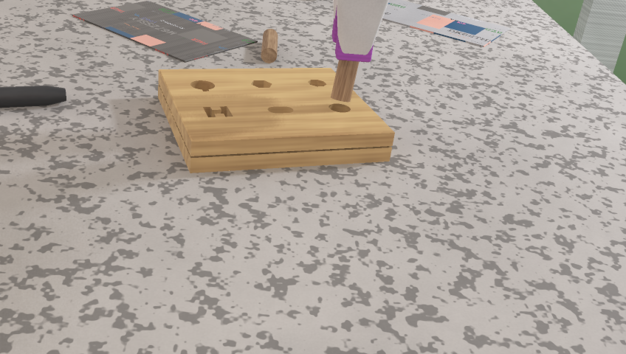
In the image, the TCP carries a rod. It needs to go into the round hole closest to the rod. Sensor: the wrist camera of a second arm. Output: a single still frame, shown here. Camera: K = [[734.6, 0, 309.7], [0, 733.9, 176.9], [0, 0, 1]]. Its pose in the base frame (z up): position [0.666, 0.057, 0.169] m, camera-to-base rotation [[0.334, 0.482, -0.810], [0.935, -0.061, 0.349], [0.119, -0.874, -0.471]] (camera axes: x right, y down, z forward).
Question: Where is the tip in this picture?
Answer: (340,99)
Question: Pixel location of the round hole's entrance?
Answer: (339,107)
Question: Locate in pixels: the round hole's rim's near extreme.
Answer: (339,112)
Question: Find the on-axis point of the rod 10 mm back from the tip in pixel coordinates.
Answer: (345,74)
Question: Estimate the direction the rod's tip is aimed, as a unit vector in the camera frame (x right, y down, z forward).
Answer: [-0.20, 0.94, 0.28]
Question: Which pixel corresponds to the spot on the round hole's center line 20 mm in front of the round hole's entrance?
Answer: (346,60)
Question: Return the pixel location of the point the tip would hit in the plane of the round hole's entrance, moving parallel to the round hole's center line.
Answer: (339,107)
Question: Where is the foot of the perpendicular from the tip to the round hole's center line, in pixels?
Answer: (340,99)
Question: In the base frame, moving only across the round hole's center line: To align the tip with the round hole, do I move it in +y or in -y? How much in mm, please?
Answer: -y, 0.1 mm
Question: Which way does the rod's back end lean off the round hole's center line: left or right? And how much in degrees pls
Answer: right, 4 deg
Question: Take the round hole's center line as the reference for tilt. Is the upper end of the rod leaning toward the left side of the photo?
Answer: No
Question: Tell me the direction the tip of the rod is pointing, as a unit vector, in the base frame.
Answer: [0.15, -0.15, -0.98]
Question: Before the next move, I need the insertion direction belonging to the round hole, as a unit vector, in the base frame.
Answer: [0.00, 0.00, -1.00]
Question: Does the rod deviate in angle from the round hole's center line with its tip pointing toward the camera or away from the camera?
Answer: toward
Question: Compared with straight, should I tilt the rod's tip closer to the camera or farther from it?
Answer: Farther from the camera.
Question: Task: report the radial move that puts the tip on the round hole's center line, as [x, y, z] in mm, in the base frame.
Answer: [0.7, -0.1, 0.0]
